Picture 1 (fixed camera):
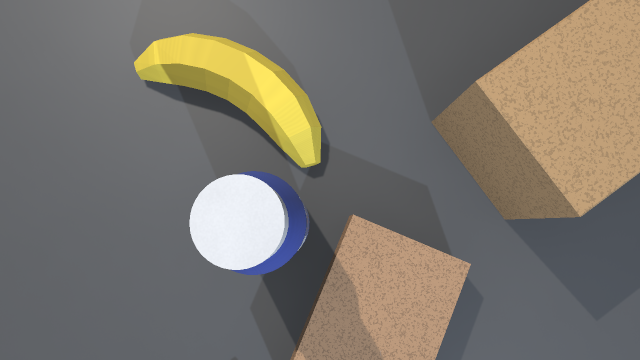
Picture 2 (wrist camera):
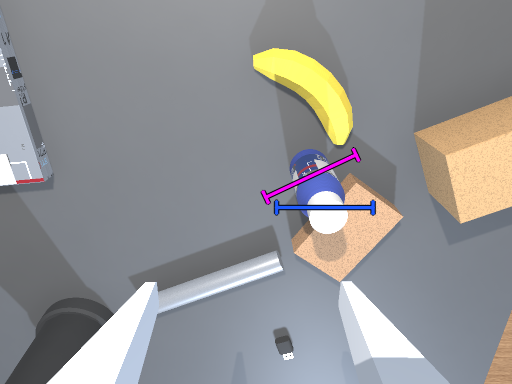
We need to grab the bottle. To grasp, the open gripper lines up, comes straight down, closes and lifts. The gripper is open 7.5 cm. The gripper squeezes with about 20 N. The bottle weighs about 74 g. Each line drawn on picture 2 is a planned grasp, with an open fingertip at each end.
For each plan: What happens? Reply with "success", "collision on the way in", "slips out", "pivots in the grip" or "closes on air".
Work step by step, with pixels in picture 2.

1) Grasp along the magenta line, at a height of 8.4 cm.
Open fingertips: (265, 197) and (356, 154)
Way in: clear.
Between the pads: nothing. They close 0.5 cm to the side of it.
Answer: closes on air
